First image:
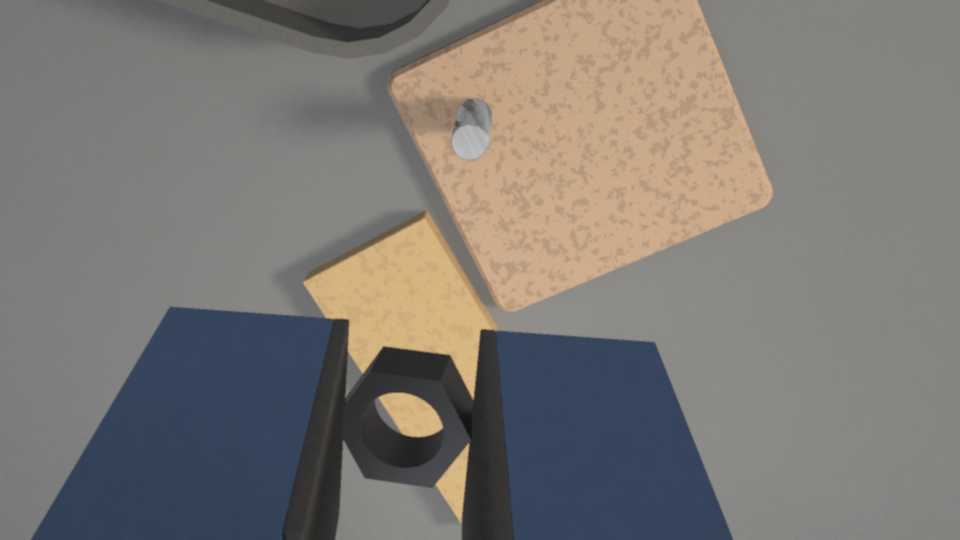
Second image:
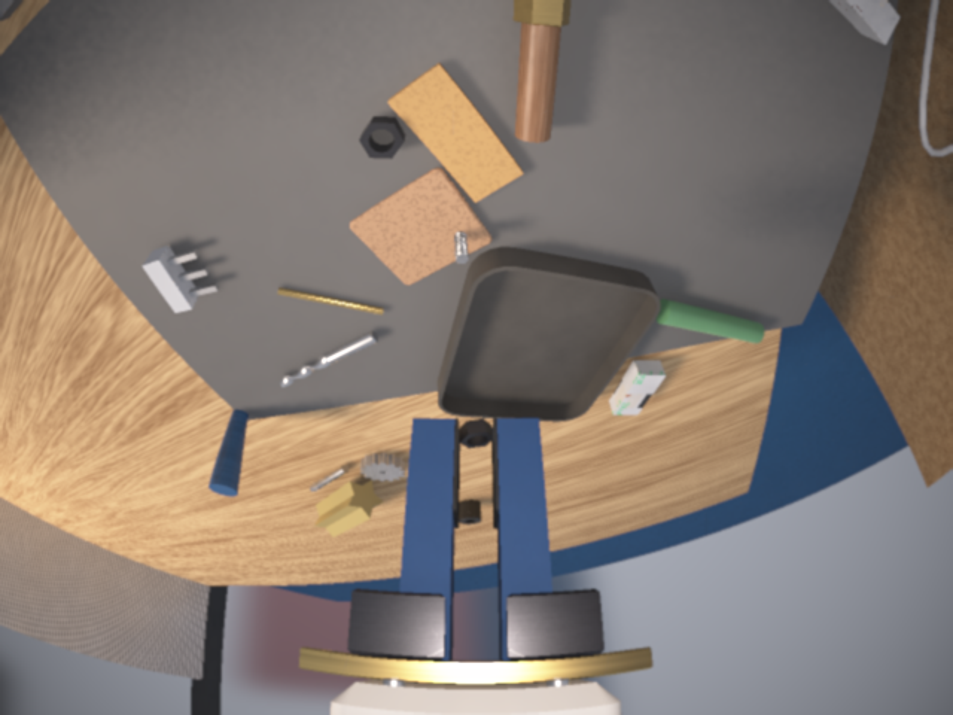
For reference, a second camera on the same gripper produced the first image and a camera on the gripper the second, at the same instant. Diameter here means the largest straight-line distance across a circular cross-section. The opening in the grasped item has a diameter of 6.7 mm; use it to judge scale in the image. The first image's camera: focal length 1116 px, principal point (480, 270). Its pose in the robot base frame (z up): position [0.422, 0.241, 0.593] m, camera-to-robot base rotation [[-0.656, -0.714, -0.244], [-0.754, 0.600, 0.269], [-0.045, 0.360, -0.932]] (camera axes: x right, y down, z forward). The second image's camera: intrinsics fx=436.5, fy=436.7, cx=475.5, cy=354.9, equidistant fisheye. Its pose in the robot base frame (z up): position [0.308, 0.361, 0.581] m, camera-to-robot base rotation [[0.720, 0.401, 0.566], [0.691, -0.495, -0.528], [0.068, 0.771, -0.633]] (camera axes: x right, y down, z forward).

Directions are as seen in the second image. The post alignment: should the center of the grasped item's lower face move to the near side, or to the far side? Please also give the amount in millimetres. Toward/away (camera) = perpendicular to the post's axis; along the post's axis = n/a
0.1 mm to the near side
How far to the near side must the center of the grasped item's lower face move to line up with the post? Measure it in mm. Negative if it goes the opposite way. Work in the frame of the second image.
0.1
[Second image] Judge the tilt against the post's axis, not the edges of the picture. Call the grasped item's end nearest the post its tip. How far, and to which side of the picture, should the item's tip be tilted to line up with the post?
5° to the right
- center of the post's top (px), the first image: (469, 142)
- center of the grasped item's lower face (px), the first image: (414, 401)
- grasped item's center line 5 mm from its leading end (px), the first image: (401, 430)
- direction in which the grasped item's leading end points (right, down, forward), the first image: [0.14, -0.35, 0.93]
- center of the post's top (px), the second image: (462, 259)
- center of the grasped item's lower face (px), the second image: (474, 426)
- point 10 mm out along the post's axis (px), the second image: (463, 273)
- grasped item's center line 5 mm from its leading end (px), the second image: (477, 440)
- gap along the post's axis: 85.2 mm
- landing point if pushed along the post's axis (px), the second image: (462, 259)
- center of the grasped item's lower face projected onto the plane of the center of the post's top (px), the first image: (469, 141)
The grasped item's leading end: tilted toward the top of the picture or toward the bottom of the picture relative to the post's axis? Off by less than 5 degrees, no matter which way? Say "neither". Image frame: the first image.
neither
